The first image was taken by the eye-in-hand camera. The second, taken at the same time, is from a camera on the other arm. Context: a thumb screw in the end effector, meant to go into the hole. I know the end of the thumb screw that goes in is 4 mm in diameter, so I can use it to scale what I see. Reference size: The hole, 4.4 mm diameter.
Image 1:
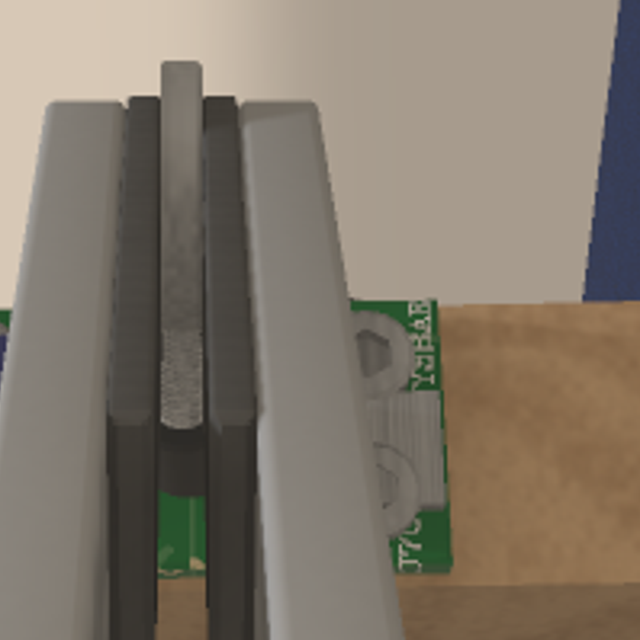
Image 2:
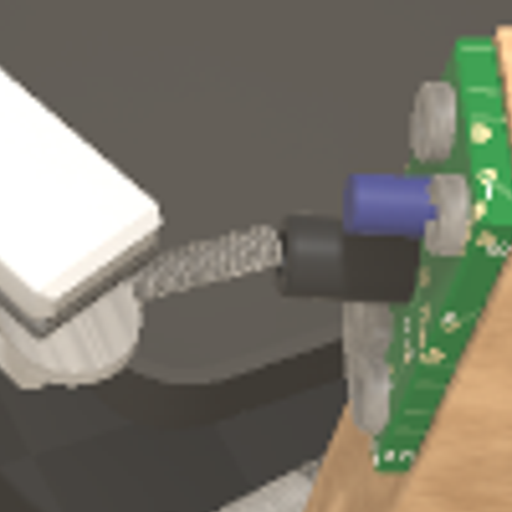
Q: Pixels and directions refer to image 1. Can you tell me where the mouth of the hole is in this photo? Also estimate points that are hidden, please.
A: (182, 395)

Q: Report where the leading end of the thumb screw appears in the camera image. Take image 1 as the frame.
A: (181, 406)

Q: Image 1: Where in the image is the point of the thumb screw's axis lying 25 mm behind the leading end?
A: (181, 141)

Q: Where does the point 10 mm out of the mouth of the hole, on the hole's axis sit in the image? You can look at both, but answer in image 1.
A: (176, 344)

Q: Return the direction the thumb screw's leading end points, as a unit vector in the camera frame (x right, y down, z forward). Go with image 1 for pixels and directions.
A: [0.00, 0.68, 0.73]

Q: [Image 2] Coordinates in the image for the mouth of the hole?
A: (281, 255)

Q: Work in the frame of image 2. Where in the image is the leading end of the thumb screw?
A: (272, 245)

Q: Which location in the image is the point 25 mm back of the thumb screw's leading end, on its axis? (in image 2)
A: (12, 311)

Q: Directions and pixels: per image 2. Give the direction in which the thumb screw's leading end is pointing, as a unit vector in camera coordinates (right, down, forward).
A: [0.96, -0.24, 0.12]

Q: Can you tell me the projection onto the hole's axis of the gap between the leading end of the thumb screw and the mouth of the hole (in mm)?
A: 0.8 mm

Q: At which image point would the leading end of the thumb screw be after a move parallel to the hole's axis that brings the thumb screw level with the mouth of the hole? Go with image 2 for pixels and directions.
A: (281, 245)

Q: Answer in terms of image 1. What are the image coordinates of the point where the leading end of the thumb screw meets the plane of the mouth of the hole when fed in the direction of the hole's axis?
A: (182, 410)

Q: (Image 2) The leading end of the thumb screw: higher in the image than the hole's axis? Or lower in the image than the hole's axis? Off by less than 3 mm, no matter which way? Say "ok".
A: ok

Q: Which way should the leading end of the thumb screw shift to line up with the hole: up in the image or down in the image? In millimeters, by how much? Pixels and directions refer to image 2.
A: Down, 0.9 mm

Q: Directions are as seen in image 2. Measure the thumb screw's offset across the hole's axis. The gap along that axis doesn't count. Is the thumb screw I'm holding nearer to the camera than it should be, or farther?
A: It's farther than it should be.

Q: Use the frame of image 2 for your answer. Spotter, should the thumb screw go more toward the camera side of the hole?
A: Yes

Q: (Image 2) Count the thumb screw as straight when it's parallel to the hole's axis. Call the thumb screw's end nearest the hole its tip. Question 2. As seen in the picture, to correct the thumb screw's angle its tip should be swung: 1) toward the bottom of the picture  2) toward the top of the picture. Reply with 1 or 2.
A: 1

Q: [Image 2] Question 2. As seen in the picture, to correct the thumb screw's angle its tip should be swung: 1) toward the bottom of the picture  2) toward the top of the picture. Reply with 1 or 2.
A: 1

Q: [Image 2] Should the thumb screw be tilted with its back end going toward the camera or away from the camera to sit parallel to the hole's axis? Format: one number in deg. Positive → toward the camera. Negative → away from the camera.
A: -10

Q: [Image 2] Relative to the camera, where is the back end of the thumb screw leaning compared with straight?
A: Toward the camera
